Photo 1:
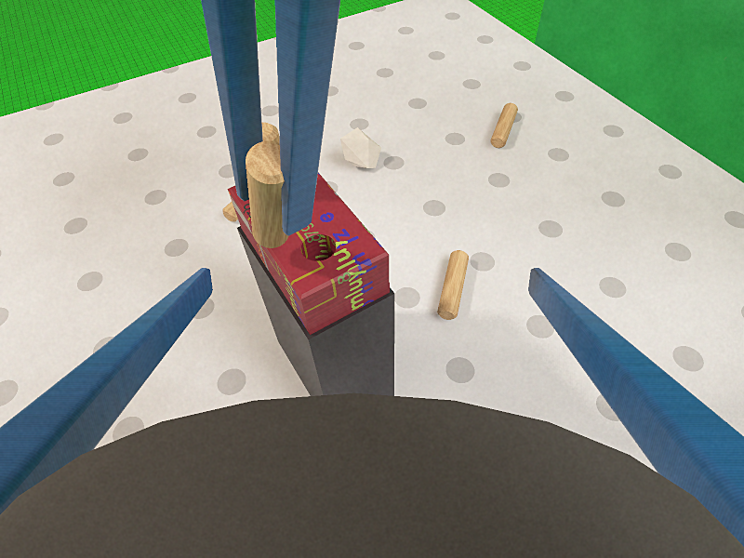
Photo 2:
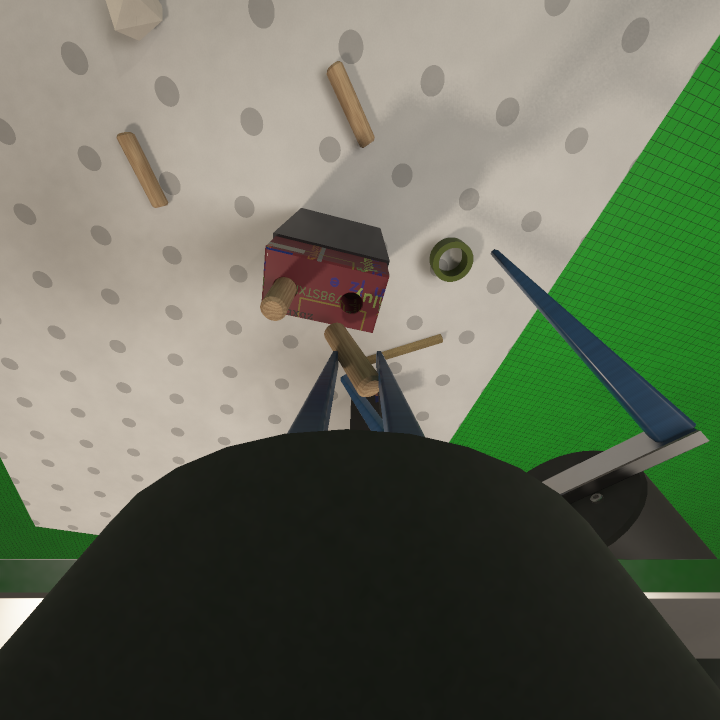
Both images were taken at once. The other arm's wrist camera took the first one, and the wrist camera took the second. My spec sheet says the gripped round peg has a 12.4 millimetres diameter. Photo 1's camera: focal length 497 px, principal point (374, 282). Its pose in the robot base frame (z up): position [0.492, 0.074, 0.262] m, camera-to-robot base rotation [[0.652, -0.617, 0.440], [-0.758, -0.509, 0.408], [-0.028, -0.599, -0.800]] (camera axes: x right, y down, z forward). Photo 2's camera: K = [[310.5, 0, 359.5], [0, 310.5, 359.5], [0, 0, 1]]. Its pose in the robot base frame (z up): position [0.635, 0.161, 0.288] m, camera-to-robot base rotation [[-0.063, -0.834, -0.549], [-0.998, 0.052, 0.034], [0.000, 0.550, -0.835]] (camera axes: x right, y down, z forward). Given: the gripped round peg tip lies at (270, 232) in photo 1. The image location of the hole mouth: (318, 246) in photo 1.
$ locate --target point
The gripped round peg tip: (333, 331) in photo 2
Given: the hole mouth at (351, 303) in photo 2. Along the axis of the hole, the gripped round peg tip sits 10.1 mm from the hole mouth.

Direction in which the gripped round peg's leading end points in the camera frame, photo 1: [-0.19, 0.28, 0.94]
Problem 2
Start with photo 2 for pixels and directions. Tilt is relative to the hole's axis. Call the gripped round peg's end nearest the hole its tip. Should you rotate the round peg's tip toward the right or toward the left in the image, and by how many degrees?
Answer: Toward the right, 24°
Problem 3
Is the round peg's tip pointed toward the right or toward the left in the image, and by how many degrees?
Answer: Toward the left, 24°
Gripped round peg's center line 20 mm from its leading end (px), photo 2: (347, 351)
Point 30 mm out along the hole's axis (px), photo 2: (349, 328)
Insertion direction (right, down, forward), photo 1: [0.03, 0.60, 0.80]
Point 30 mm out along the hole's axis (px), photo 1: (307, 184)
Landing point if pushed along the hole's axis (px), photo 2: (335, 322)
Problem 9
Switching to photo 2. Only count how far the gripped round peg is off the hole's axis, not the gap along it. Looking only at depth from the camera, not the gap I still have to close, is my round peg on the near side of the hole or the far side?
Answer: It's on the far side.
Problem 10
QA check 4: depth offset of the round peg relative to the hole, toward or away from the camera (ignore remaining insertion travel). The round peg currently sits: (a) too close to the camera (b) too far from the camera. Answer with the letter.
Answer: b
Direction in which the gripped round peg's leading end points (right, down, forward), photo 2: [-0.39, -0.58, 0.72]
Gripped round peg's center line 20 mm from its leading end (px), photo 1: (270, 208)
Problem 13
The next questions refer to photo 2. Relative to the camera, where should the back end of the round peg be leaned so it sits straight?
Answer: Toward the camera
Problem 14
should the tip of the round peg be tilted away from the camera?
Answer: yes
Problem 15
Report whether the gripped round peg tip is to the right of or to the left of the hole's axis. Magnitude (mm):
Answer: Left, 7.8 mm
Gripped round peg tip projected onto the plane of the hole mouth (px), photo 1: (276, 251)
